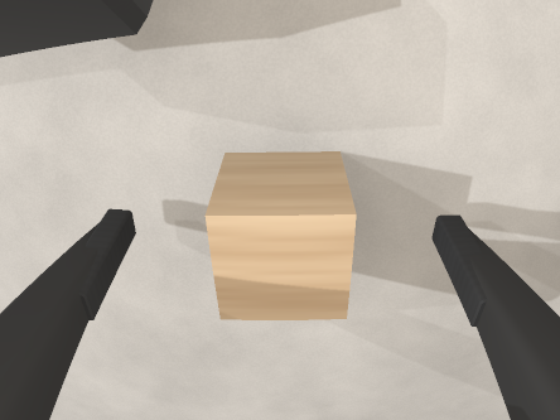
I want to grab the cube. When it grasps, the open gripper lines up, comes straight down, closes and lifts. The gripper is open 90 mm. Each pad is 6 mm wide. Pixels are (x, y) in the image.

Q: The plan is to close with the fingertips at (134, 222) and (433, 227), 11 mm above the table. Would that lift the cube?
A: Yes
